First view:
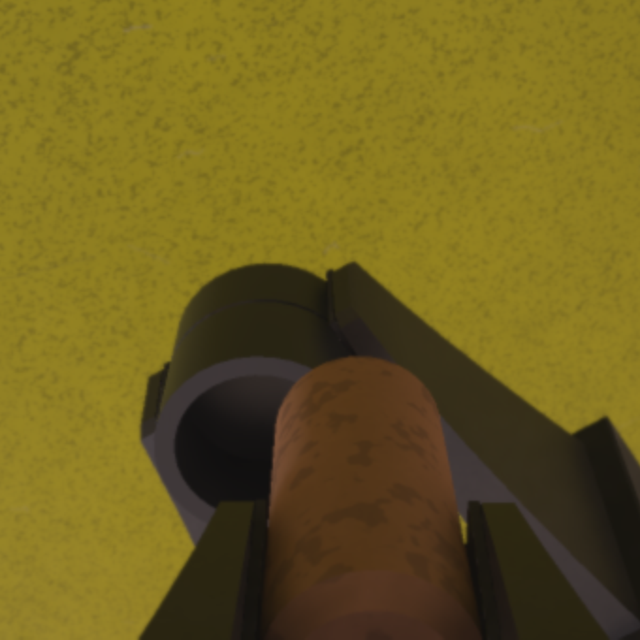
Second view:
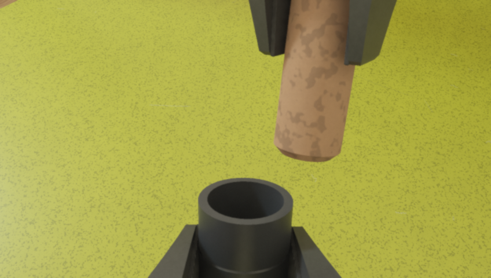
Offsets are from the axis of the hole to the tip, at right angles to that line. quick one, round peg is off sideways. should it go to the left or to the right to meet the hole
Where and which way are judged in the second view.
to the left
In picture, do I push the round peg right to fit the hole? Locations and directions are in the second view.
No
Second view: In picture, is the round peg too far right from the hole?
Yes
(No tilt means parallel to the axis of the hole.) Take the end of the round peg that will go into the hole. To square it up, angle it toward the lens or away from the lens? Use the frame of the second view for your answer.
Away from the lens
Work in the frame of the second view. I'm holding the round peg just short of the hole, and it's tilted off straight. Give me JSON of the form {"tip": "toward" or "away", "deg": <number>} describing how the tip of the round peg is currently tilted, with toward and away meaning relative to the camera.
{"tip": "toward", "deg": 6}
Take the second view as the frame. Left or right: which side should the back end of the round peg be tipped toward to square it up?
Left
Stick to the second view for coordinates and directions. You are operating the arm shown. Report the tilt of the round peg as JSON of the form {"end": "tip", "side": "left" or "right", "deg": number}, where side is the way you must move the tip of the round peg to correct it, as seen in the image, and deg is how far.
{"end": "tip", "side": "right", "deg": 4}
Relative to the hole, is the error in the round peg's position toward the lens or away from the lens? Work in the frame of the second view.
Away from the lens
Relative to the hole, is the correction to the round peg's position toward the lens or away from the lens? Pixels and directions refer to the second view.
Toward the lens
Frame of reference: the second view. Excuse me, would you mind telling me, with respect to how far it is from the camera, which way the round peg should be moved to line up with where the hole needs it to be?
Nearer the camera
